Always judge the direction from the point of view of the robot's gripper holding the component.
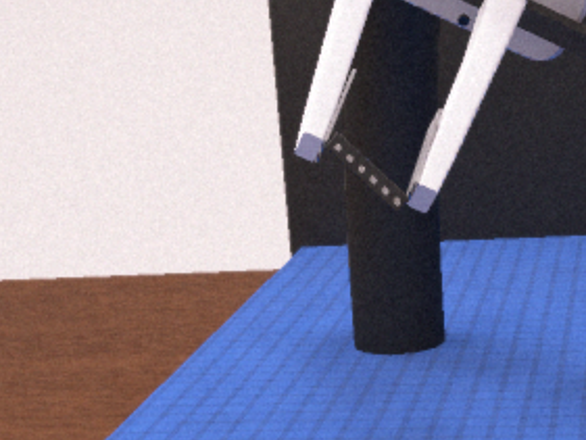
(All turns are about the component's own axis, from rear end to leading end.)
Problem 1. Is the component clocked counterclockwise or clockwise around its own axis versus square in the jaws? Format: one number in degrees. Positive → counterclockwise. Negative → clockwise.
18
